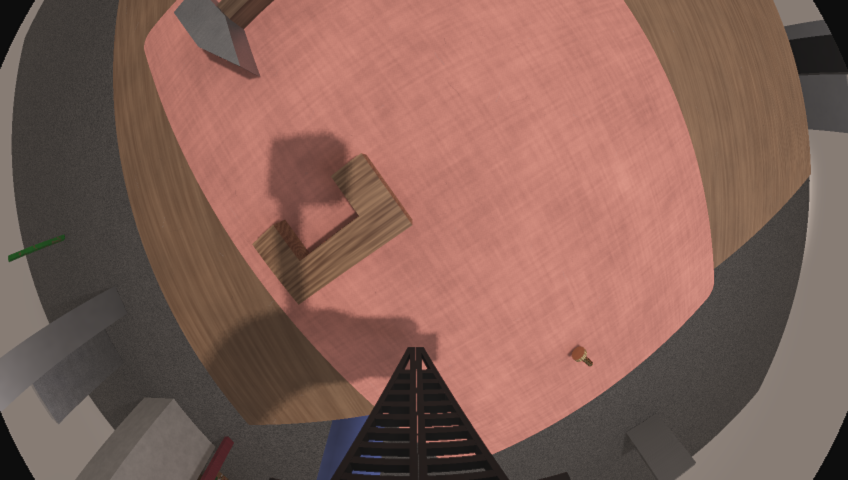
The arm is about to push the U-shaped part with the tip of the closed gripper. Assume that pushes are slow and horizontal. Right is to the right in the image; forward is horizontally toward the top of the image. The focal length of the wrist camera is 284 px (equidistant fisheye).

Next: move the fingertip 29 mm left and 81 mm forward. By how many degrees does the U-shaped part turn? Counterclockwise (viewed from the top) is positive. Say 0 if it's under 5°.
25
